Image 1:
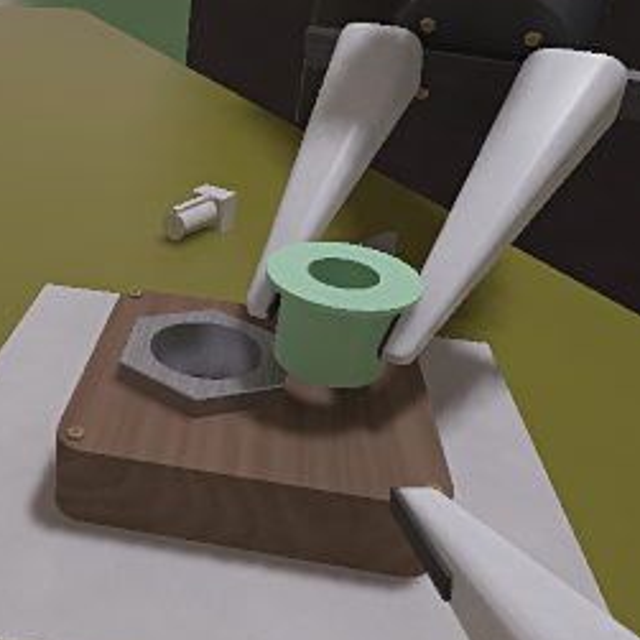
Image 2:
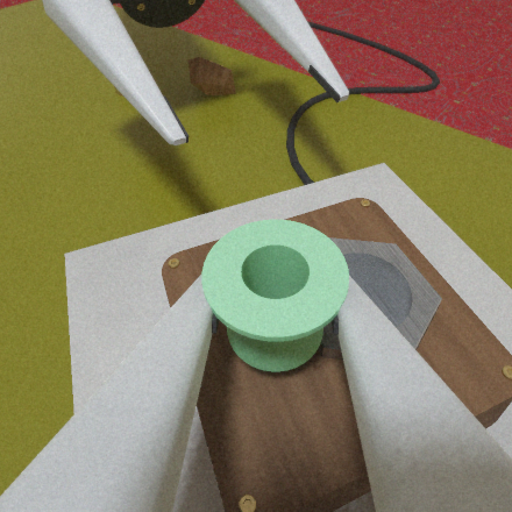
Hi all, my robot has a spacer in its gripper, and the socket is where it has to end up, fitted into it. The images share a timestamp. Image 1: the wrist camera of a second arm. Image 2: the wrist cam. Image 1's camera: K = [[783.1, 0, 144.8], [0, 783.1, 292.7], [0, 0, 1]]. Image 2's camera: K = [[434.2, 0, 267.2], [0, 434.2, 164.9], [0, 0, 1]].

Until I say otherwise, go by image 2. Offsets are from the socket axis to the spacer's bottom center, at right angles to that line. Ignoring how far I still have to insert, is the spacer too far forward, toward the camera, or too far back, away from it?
It's too far forward.
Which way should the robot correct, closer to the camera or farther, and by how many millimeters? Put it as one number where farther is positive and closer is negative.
+20.5 mm
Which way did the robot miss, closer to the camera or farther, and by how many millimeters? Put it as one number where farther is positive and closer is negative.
-20.5 mm
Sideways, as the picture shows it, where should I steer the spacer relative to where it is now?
Further right
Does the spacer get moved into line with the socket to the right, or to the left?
right
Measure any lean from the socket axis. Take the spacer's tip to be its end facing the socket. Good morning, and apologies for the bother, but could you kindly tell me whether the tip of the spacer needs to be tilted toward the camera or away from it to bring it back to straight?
Away
